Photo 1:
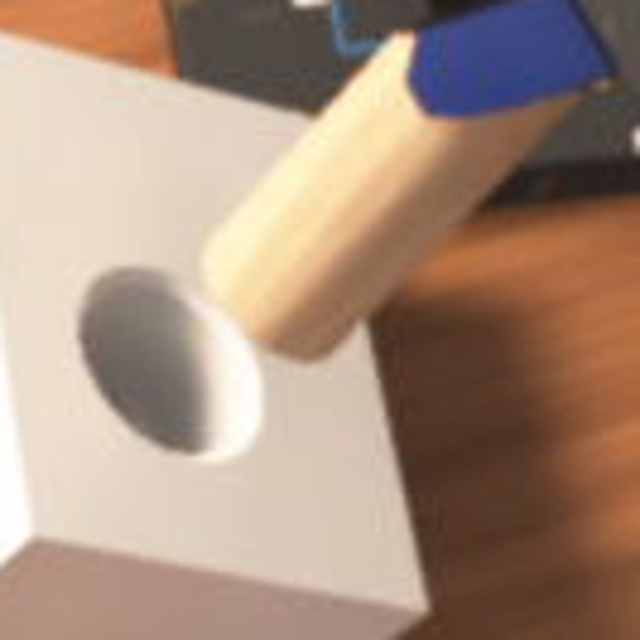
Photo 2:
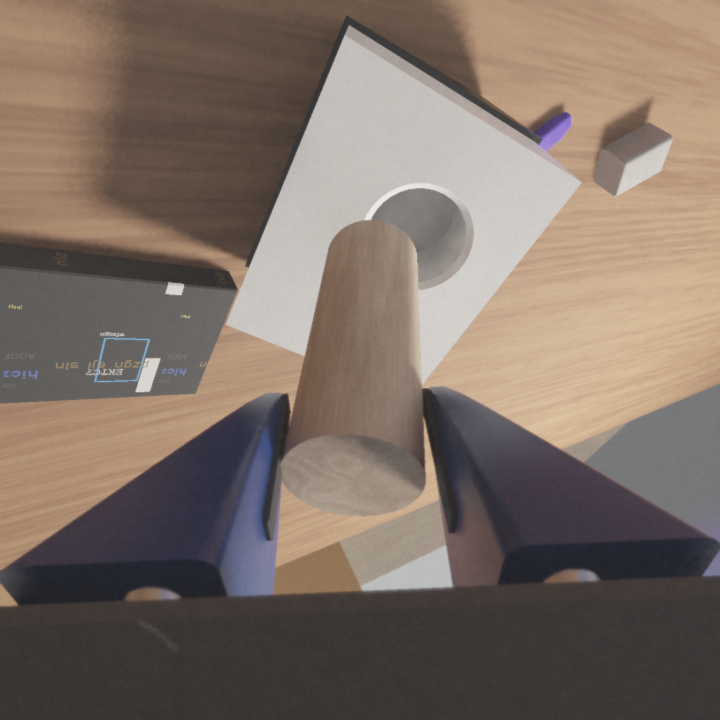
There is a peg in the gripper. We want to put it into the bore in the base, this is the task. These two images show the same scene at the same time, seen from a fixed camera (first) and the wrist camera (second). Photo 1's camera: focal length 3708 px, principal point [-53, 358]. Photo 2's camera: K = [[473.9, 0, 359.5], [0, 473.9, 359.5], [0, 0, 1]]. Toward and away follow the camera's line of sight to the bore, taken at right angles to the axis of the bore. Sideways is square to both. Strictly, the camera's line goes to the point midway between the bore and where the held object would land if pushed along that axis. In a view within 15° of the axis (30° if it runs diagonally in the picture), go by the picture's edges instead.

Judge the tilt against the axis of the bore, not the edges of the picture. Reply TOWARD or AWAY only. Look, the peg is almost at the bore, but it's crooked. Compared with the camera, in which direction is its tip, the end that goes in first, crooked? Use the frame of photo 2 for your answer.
TOWARD

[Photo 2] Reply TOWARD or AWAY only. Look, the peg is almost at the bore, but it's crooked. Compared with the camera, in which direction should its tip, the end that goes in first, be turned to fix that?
AWAY

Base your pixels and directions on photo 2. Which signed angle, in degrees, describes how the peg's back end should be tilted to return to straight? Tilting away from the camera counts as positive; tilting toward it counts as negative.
-5°

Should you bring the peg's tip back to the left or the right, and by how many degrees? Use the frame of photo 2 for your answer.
The left, 4°

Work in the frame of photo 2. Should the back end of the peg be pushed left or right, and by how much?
Right, 4°

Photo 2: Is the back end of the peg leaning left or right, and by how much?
Left, 4°

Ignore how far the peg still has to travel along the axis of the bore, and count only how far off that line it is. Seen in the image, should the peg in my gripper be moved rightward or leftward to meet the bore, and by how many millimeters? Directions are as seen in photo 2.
Rightward, 12.8 mm

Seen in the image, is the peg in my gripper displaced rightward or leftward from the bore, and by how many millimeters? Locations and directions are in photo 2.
Leftward, 12.8 mm
